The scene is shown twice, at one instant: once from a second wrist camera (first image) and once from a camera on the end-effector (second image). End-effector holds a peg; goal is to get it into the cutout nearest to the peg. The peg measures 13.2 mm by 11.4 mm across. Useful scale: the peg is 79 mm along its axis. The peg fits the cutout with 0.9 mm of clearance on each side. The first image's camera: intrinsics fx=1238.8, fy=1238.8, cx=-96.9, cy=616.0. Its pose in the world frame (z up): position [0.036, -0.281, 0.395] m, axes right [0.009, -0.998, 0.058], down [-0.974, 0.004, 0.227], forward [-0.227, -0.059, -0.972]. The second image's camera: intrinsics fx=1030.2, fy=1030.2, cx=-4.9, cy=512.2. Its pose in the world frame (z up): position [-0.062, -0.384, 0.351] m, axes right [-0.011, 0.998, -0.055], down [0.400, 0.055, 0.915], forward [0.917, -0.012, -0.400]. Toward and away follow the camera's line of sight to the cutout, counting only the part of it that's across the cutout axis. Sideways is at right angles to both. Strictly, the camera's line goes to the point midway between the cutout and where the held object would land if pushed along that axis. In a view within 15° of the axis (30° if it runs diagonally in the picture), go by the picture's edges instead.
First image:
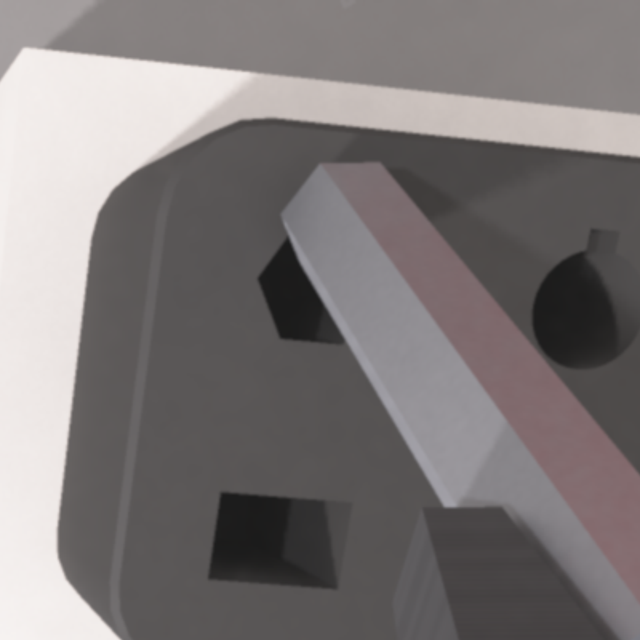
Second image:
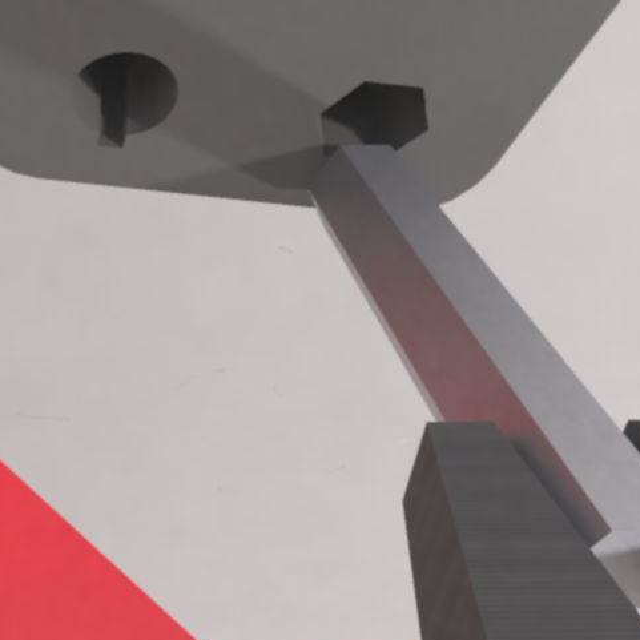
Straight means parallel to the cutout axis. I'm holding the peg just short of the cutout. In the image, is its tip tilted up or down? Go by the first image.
Up

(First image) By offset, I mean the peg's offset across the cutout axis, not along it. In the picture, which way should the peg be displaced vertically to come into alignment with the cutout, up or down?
Down

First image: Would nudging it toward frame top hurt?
Yes

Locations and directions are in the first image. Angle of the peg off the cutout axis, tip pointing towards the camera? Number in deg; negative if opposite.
-7.5

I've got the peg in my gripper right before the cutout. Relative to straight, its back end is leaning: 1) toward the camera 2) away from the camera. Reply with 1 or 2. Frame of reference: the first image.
1

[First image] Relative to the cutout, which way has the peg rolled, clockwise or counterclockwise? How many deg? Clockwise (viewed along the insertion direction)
counterclockwise, 6.6 degrees

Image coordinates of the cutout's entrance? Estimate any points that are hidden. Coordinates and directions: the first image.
(320, 284)

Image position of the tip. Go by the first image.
(339, 213)

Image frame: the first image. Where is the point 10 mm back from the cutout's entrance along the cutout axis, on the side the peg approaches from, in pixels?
(355, 281)

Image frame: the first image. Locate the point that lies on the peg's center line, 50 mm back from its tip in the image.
(504, 451)

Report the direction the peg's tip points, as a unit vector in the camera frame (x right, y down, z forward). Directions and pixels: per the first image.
[0.00, -0.64, 0.77]

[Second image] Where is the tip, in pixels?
(355, 186)

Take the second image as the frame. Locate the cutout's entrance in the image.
(372, 123)

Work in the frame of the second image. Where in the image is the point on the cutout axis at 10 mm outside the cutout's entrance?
(379, 183)

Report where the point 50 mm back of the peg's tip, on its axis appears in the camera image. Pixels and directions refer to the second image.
(491, 386)

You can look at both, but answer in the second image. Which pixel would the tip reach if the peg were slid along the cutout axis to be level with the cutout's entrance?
(353, 164)

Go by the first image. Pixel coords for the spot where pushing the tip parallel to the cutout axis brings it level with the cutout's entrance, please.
(325, 216)

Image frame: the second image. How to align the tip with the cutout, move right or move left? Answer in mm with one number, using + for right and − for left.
3

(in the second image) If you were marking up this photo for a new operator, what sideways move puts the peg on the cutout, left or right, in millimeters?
Right, 3 mm
